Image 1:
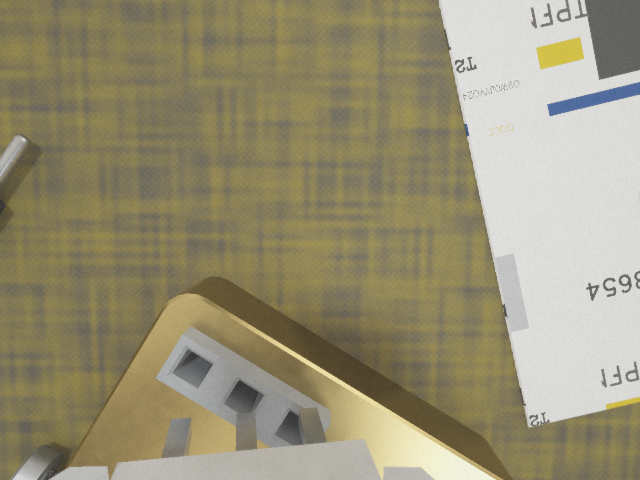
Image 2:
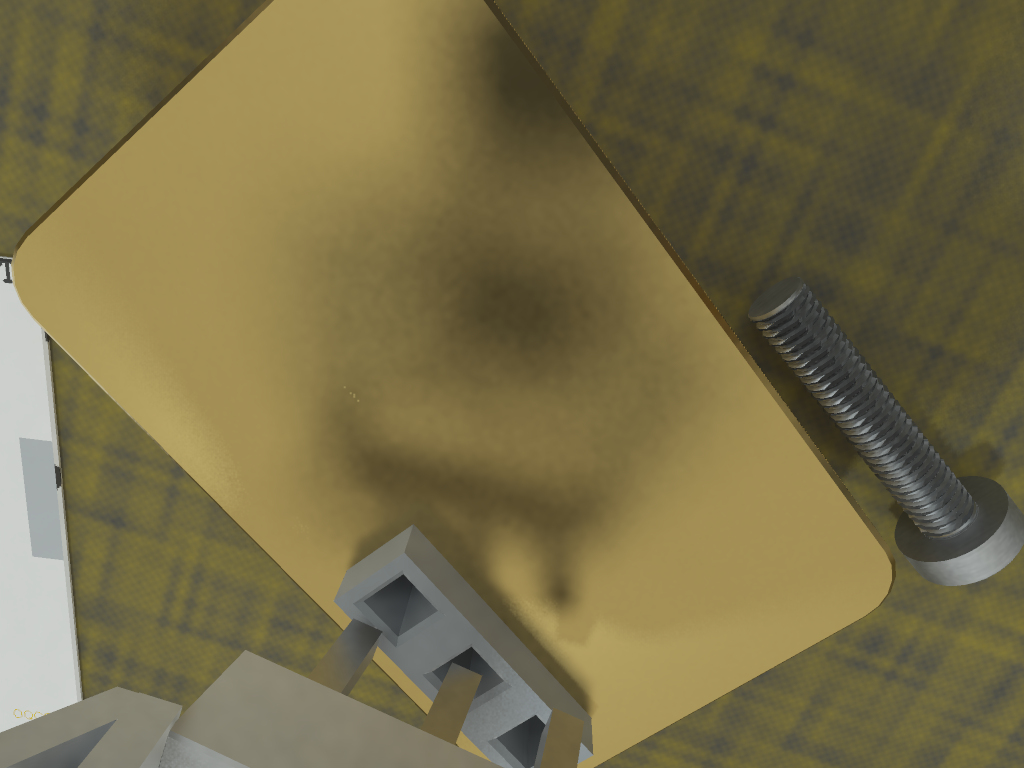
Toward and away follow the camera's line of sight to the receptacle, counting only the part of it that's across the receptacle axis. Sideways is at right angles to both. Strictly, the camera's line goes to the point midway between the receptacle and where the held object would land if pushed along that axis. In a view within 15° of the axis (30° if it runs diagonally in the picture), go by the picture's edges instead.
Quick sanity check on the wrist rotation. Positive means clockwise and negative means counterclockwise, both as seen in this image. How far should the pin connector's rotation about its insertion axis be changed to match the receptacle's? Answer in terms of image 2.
32.1°
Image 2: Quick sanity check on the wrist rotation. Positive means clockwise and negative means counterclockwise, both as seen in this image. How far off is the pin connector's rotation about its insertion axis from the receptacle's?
-32.1°
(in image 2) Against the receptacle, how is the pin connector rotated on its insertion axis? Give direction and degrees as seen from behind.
Anticlockwise 32.1°
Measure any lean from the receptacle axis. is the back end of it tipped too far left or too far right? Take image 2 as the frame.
left
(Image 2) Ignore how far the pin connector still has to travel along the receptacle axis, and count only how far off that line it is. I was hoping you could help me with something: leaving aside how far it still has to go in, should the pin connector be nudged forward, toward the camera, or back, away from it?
back
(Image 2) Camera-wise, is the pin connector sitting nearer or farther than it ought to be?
nearer
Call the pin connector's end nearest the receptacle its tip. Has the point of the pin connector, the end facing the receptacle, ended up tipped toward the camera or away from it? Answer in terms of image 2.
Away from it
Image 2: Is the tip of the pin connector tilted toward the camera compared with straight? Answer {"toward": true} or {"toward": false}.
{"toward": false}
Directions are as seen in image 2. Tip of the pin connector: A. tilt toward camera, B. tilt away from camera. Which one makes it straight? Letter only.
A
